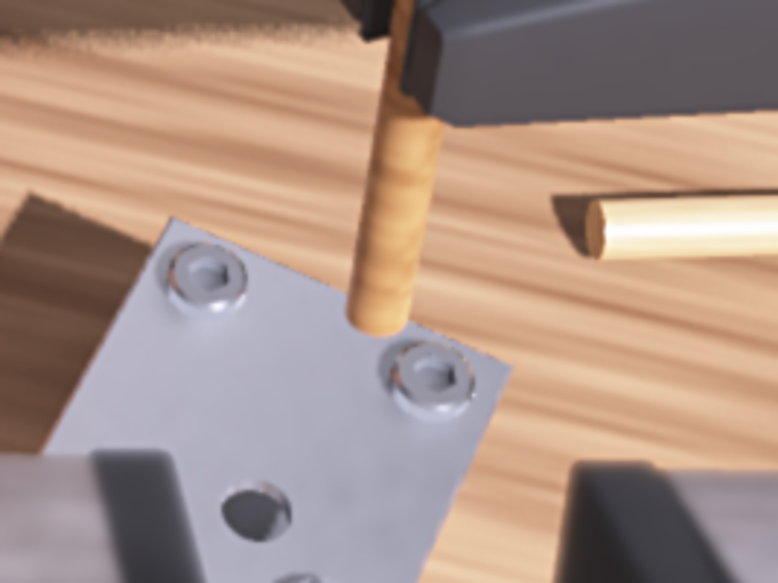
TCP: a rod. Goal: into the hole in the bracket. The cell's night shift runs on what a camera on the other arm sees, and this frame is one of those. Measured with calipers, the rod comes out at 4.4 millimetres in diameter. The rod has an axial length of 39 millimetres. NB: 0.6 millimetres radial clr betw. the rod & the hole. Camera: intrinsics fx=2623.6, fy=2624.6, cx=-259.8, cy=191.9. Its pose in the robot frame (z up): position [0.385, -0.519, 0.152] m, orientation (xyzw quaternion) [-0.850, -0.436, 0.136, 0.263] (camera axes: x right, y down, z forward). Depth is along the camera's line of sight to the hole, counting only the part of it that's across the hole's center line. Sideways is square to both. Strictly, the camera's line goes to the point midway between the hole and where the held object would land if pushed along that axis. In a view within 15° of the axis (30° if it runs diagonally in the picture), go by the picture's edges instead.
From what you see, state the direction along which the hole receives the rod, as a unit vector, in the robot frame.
[0.00, 0.00, -1.00]
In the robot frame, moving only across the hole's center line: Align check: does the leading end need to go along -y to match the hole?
Yes
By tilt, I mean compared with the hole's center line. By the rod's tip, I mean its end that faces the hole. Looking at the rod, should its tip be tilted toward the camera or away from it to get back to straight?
away
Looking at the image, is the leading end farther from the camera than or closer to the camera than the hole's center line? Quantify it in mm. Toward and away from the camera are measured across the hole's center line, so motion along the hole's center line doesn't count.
3.4 mm farther
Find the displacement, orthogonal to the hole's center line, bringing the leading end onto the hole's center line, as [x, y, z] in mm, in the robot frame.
[-1.2, -4.6, 0.0]
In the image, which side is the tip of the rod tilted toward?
Right
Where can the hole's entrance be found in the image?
(256, 510)
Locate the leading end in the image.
(376, 313)
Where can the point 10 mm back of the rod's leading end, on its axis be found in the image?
(393, 217)
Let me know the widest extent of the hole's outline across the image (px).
72
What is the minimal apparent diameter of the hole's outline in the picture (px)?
61
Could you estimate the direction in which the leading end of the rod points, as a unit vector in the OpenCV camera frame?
[0.06, 0.69, 0.72]
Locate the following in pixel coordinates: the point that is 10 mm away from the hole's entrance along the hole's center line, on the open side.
(277, 449)
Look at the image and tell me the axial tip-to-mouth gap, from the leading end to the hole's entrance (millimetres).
27.0
